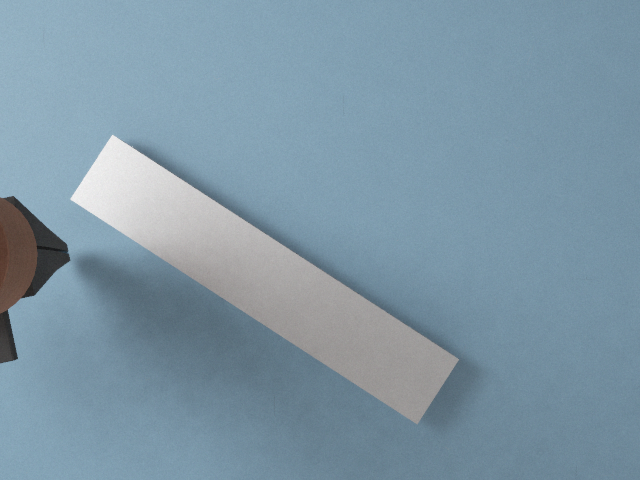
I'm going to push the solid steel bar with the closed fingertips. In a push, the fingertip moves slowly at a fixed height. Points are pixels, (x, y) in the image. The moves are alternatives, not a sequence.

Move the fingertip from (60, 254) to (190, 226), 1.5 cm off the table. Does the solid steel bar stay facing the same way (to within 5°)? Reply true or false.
false

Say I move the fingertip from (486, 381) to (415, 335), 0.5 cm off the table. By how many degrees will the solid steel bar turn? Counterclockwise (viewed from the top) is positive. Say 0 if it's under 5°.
0

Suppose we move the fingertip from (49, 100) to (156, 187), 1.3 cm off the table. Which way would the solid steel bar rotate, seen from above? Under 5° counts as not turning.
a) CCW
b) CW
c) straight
c

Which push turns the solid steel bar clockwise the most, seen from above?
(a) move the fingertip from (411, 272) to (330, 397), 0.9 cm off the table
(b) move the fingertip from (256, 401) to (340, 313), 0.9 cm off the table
(a)

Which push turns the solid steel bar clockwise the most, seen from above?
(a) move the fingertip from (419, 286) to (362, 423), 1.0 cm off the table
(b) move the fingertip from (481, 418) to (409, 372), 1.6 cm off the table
(a)

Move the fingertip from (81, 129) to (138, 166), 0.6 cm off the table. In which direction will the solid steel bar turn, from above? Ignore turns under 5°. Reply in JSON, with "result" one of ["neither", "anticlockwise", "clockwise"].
{"result": "neither"}

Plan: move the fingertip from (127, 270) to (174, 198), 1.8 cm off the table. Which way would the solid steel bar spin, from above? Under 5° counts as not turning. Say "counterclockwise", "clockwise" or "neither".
clockwise

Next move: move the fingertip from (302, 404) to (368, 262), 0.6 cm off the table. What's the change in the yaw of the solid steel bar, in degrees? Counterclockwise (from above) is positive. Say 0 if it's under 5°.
31

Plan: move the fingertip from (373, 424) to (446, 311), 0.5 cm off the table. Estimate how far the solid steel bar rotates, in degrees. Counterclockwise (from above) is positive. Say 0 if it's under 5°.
27

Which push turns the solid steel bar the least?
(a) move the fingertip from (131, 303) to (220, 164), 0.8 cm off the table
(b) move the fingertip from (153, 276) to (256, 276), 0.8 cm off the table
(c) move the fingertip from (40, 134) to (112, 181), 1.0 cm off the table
(c)
